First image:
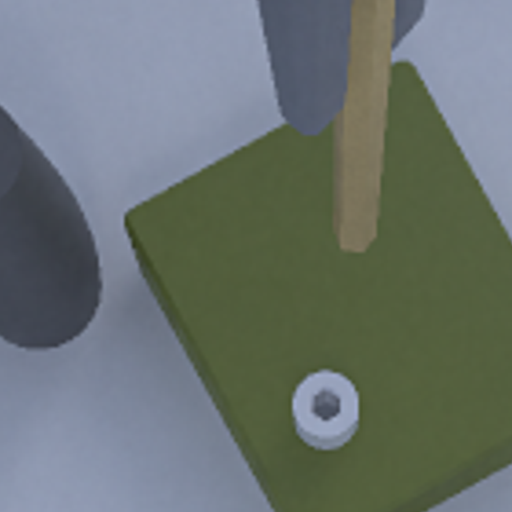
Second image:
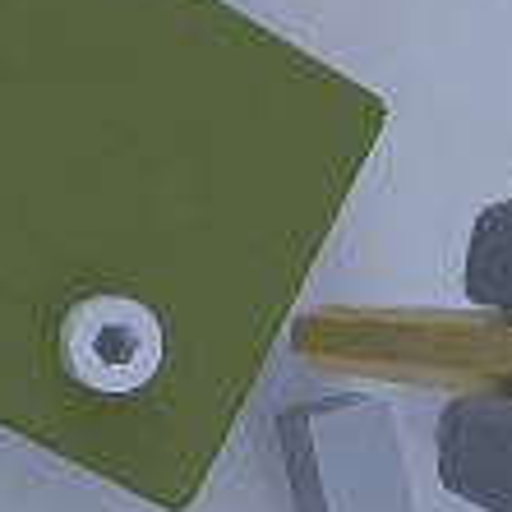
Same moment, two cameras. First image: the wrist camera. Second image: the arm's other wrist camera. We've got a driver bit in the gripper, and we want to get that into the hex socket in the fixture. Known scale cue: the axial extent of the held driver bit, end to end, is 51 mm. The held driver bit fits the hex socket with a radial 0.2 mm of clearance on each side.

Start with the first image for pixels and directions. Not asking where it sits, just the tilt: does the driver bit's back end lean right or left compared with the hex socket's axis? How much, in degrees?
0°
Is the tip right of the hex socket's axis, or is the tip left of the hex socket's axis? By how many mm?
4 mm right
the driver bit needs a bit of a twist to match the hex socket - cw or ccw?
cw
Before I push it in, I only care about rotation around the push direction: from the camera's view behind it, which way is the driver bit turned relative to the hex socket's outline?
Counterclockwise
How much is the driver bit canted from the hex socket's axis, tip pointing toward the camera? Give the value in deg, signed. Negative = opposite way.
0
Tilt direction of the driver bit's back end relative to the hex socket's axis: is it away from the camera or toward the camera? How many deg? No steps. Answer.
0°
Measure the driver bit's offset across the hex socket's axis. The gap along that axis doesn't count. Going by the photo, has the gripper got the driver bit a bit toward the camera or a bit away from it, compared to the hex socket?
A bit away from the camera, 1 mm.
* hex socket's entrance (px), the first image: (325, 404)
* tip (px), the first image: (354, 234)
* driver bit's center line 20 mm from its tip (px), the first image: (358, 142)
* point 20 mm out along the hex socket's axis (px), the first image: (325, 360)
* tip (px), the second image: (315, 337)
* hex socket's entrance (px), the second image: (116, 344)
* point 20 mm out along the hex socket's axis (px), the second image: (159, 351)
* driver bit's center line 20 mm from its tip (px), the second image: (422, 346)
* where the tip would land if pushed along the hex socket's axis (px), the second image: (138, 322)
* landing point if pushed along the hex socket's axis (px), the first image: (347, 399)
